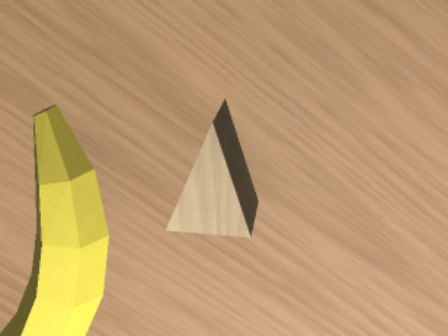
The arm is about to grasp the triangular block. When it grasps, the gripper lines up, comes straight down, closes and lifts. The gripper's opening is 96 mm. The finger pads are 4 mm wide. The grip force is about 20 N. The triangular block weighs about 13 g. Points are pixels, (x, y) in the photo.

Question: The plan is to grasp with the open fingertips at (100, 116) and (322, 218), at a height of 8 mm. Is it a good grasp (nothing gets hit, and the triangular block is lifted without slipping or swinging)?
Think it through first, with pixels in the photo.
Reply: Way in: clear.
The fingers overlap it by 25 mm from their tips.
Width at the pads: 22 mm
Once gripped, the pads press on it about 20° from head-on.
Weight: about 13 g
Center of mass: (216, 181), 2 mm horizontally from the middle of where it's gripped
The pads can hold that.
Answer: Yes.
